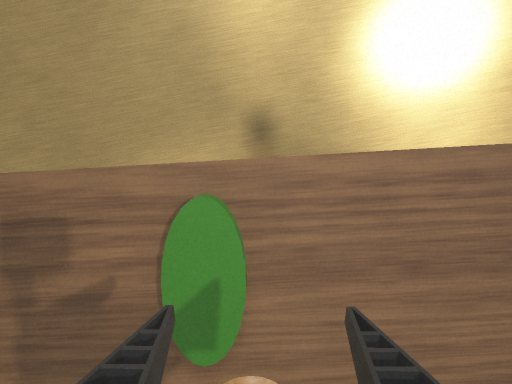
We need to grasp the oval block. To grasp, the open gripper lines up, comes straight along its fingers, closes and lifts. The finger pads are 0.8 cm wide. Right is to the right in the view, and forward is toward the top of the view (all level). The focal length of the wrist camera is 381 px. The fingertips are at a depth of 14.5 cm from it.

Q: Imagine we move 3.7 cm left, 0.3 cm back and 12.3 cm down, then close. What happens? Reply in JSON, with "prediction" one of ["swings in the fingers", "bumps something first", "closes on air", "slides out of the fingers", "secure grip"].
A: {"prediction": "closes on air"}

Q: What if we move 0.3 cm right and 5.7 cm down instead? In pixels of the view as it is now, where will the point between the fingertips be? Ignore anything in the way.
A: (265, 261)

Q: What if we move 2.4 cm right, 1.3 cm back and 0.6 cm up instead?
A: (323, 354)

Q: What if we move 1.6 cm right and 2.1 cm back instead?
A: (301, 363)

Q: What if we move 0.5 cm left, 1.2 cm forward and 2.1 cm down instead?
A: (247, 264)

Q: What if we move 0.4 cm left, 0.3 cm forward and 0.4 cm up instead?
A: (249, 312)
